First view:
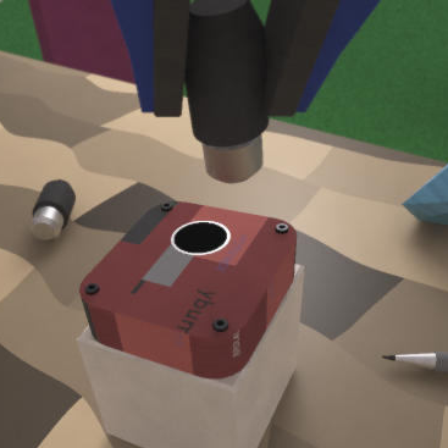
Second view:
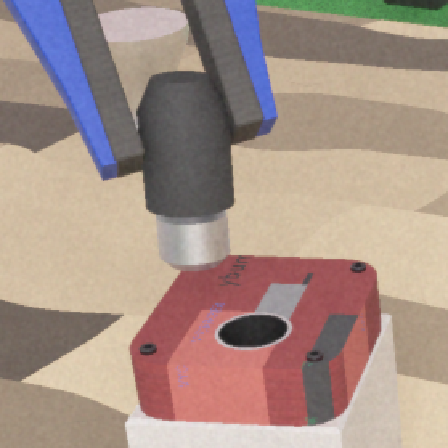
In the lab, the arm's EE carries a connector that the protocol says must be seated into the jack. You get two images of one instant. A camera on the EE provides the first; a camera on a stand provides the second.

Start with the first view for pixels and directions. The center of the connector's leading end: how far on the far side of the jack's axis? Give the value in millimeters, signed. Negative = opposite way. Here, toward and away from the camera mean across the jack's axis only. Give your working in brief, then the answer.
The first view: tip at (234,171), jack at (200,237)
The second view: tip at (195,263), jack at (253,330)
Let g be the gap along the axis, d the offset away from the first view's camera, and s the offset to the right in the first view
s ≈ 10.9 mm
In the first view it looks 17.0 mm out along the axis: 0.82 g + 0.57 d - 0.02 s = 17.0
In the second view it looks 16.9 mm out along the axis: 0.88 g - 0.48 d - 0.05 s = 16.9
Solving: g = 20.3 mm, d = 0.9 mm
=> +0.9
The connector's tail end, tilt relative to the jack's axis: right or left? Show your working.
Tip at (234,171)
30 mm back along its center line: (223,62)
If it were straight, that would be at (231,54)
The difference has a component of 8.7 px left
At about 4.32 px/mm, that's 8.7 / 4.32 = 2.0 mm
Its tail end leans asin(2.0 / 30) = 4° that way, so its tip points right
=> Left
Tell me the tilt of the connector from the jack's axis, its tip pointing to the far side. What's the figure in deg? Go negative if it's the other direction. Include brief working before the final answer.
Tip at (234,171)
30 mm back along its center line: (223,62)
If it were straight, that would be at (231,54)
The difference has a component of 5.0 px to the near side
At about 1.45 px/mm, that's 5.0 / 1.45 = 3.4 mm
Its tail end leans asin(3.4 / 30) = 7° that way, so its tip points to the far side
=> +7
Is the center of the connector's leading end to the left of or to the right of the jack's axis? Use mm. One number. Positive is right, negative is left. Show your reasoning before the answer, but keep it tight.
Tip at (234,171), jack at (200,237)
Gap along the axis ≈ 20.3 mm
Pushed straight in, it lands at (236,233)
Its miss has a component of 36.2 px right
Scale that way ≈ 3.33 px/mm
Offset = 36.2 / 3.33 = 10.9 mm
=> +10.9
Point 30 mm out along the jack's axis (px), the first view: (192,142)
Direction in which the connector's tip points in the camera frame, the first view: [0.19, 0.62, 0.76]
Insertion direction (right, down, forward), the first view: [0.12, 0.71, 0.69]
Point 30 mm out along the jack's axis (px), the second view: (238,215)
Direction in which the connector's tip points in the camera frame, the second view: [-0.01, 0.93, 0.37]
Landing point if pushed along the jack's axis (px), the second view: (207,341)
